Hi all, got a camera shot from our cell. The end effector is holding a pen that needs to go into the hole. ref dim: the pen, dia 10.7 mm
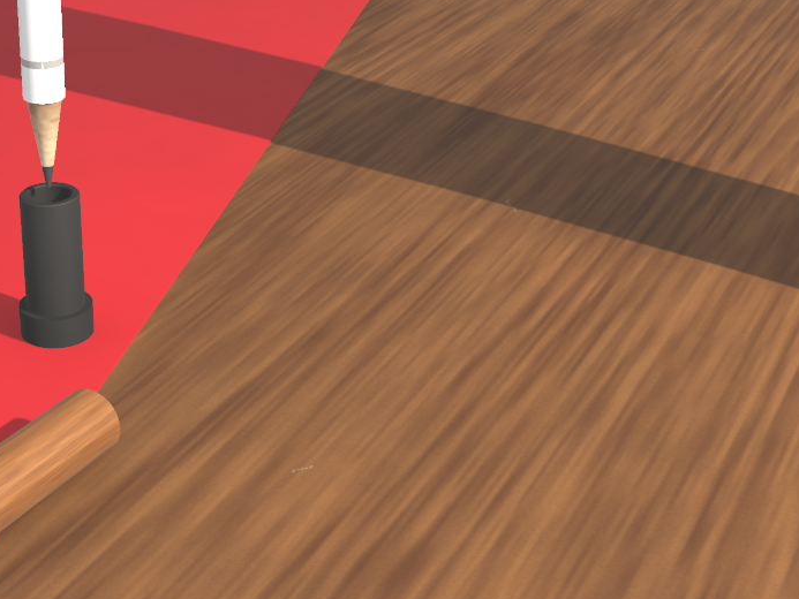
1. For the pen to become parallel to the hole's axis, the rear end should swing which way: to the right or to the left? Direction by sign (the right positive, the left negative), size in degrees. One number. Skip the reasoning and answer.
0
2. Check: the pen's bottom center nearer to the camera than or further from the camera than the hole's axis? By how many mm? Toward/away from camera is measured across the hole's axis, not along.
0.2 mm nearer
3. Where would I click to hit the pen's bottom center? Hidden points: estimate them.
[48, 186]
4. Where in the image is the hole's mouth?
[49, 193]
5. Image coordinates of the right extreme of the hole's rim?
[71, 192]
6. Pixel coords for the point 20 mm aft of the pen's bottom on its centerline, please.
[45, 114]
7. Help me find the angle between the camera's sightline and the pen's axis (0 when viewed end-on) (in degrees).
67
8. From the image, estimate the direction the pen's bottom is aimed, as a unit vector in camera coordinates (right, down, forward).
[0.00, 0.92, 0.40]
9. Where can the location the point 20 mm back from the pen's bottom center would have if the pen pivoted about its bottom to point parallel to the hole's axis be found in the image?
[44, 114]
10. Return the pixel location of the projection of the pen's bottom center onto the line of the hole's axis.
[49, 186]
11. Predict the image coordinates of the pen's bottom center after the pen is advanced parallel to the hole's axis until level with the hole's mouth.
[49, 193]
